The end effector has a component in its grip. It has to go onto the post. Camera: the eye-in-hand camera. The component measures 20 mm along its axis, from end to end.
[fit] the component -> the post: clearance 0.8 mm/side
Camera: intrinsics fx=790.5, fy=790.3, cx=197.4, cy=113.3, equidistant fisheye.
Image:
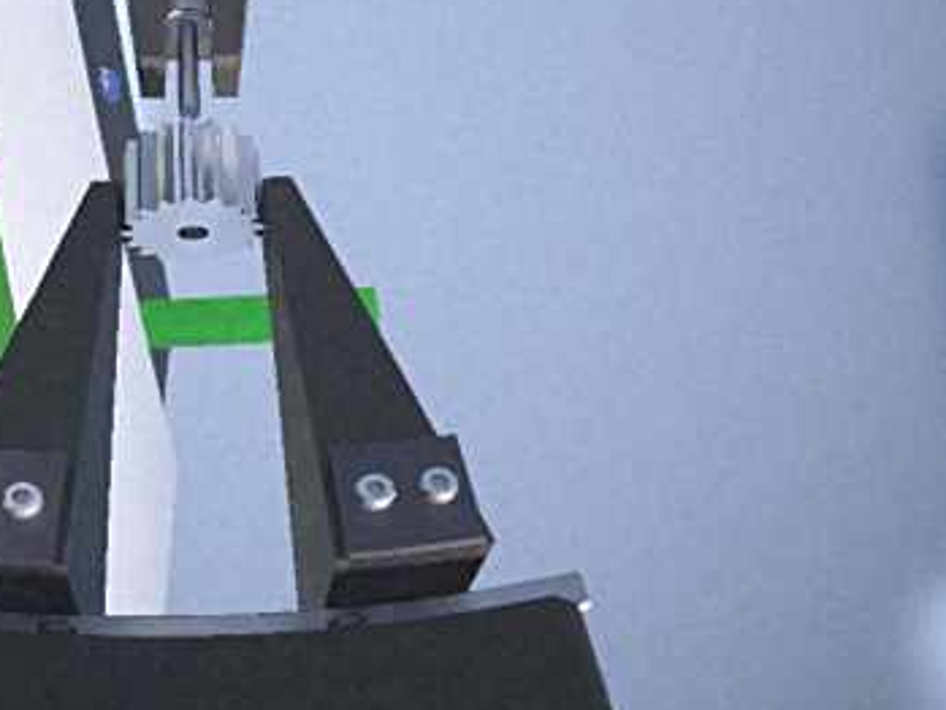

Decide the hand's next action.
Tilt the component's tail end 8 degrees to the near side, pivoting on its leading end. Shift the component 1.6 mm to the near side. Then push it straight on.
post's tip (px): (189, 113)
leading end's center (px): (190, 156)
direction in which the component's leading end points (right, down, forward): [-0.03, -0.81, 0.58]
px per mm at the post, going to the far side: 2.9
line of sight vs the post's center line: 47 degrees
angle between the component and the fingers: 25 degrees
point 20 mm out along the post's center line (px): (191, 179)
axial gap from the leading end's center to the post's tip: 12.1 mm
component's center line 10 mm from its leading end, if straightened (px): (191, 191)
